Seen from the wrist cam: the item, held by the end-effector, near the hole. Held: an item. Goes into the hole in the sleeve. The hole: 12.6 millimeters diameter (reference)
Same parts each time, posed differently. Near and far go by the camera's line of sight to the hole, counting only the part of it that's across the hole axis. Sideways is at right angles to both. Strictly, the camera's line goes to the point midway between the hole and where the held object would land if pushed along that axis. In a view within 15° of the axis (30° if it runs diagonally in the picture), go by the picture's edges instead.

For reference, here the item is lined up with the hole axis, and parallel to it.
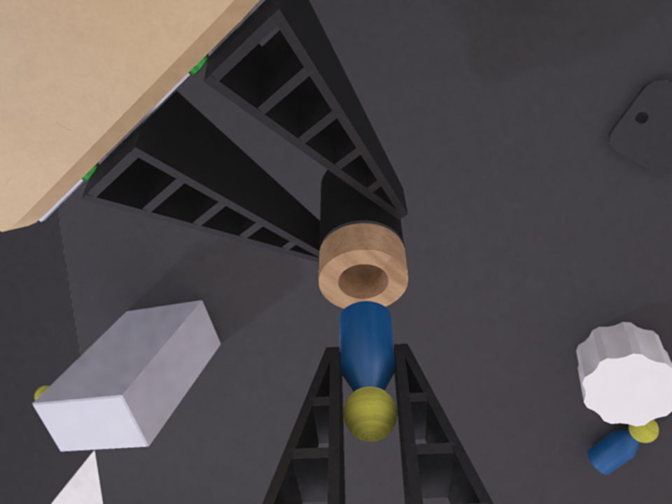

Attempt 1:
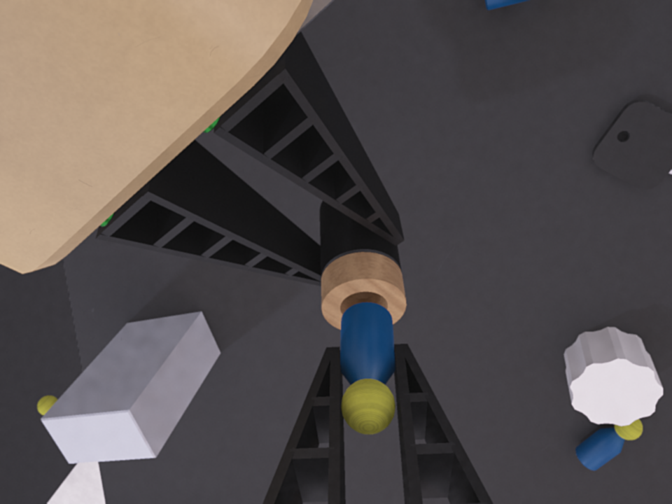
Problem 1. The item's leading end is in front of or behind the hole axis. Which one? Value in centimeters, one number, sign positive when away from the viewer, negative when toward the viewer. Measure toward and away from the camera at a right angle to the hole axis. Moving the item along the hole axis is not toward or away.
-1.0
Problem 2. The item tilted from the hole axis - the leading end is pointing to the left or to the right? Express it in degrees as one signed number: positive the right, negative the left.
+3

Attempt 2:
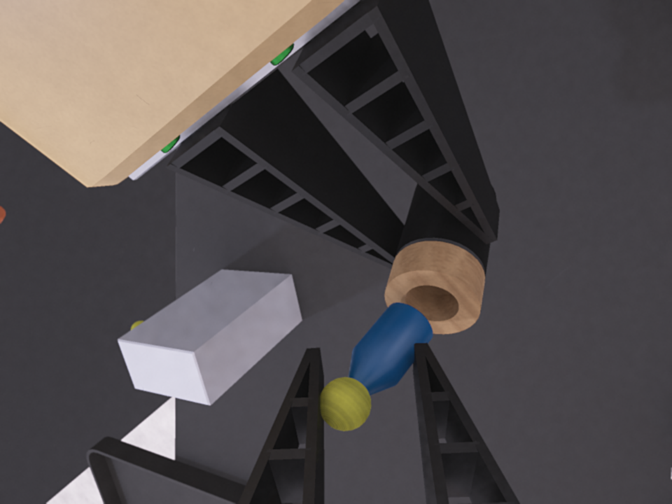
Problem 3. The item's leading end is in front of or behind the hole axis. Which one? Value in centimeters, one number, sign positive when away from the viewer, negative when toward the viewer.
+0.2
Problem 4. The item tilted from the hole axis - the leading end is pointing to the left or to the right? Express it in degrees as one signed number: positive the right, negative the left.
+21
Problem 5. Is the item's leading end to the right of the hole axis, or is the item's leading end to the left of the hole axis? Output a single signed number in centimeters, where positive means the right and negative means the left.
-0.4

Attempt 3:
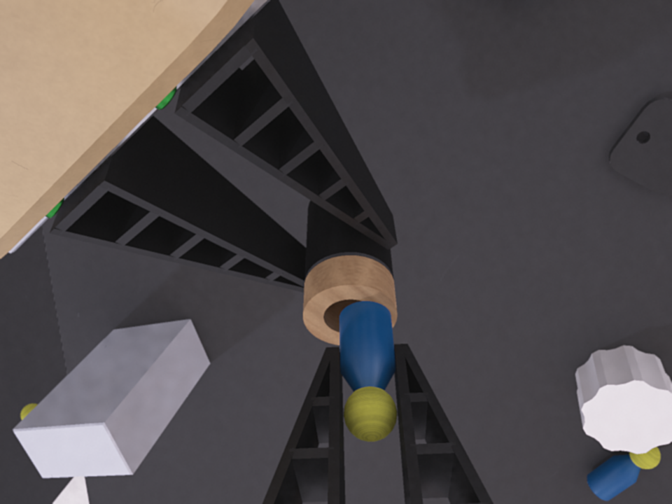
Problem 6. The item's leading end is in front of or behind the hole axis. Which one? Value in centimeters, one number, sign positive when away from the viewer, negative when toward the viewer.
0.0
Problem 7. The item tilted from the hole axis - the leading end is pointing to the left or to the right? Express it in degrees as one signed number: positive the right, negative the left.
0
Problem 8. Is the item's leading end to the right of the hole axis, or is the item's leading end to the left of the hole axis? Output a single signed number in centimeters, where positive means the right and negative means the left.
+0.4

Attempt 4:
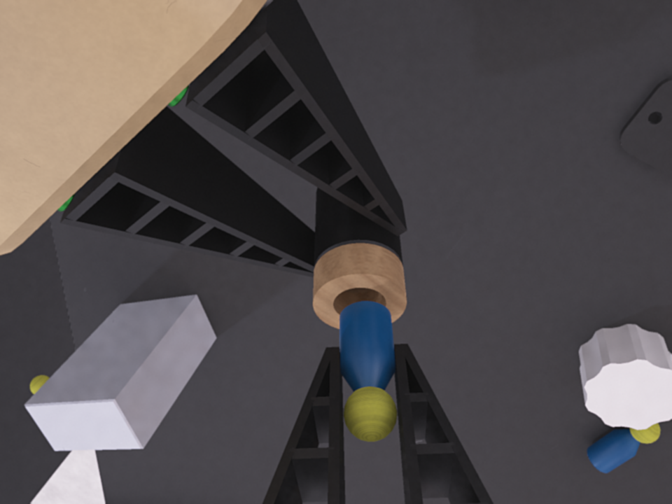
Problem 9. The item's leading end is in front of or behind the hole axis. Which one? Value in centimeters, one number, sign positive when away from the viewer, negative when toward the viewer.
+0.1
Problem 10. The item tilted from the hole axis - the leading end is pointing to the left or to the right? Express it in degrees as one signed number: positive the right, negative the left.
0
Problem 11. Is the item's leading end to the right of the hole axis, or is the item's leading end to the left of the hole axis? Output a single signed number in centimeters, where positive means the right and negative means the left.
+0.1

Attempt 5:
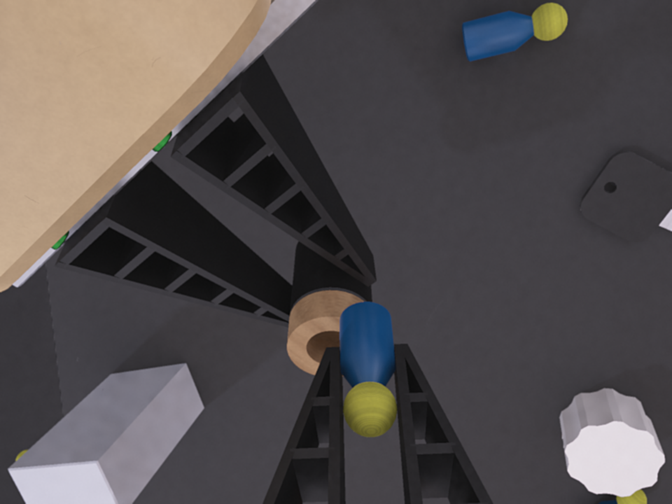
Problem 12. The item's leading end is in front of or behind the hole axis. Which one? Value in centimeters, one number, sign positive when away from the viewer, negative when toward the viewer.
-1.2
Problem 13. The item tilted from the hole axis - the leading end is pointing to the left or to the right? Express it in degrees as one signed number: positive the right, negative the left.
0
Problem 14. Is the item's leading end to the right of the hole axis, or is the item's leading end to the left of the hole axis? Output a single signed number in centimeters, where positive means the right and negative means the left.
+0.8

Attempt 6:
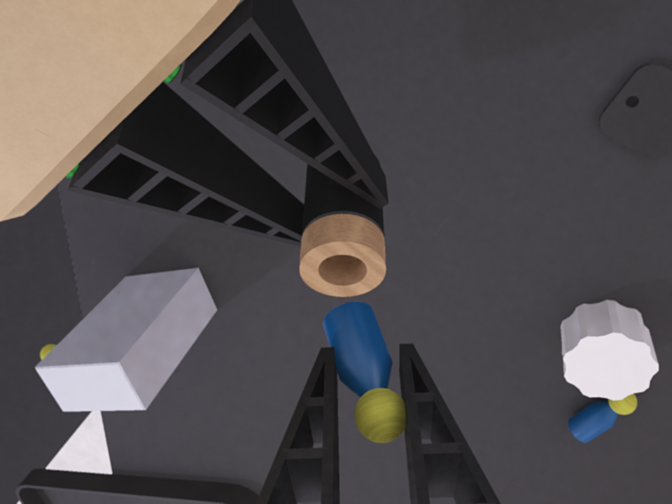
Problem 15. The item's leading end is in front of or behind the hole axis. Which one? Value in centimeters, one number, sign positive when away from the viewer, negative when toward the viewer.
-0.4
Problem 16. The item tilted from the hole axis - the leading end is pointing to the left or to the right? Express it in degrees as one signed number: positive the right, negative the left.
-16
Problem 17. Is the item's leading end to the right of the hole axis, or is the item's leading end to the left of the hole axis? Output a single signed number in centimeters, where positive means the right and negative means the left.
+0.1

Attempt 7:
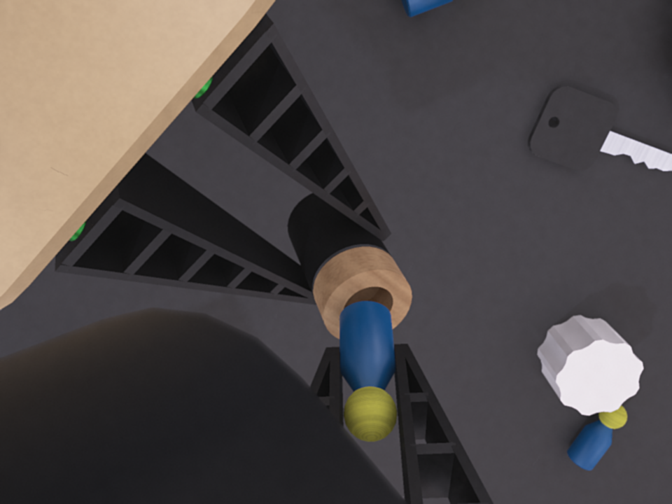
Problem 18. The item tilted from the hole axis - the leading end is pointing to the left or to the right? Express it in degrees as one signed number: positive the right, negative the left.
+18
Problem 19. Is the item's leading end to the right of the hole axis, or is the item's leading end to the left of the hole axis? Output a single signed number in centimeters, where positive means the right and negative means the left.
-0.2
